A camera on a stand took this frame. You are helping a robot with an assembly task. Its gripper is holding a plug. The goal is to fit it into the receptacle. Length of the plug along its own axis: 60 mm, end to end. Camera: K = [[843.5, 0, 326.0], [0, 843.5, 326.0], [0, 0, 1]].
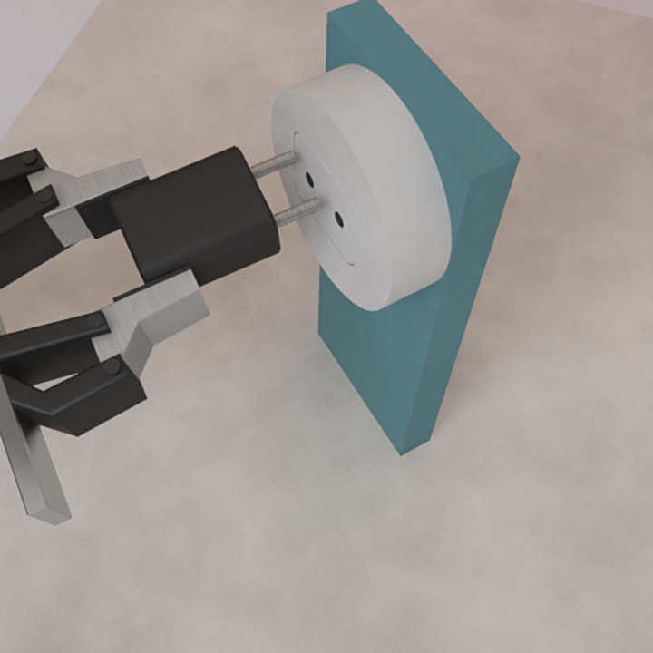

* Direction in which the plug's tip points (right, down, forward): [0.90, -0.41, 0.13]
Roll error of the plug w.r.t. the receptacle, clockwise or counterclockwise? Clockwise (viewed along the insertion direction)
Clockwise
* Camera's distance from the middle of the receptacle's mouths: 27.8 cm
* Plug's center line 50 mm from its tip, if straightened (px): (164, 240)
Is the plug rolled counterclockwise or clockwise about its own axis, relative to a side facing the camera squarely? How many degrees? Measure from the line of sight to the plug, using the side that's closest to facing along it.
Counterclockwise, 29 degrees
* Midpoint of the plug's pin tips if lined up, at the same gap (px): (314, 203)
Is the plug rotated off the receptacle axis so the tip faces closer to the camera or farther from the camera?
Closer
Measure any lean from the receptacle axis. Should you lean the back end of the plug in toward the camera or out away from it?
toward
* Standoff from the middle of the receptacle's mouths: 3.5 mm
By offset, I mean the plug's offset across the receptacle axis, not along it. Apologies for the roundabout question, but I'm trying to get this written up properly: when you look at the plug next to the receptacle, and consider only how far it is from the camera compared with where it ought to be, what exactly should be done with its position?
Move it farther from the camera
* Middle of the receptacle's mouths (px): (324, 199)
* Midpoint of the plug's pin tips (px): (307, 178)
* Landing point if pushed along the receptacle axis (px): (317, 174)
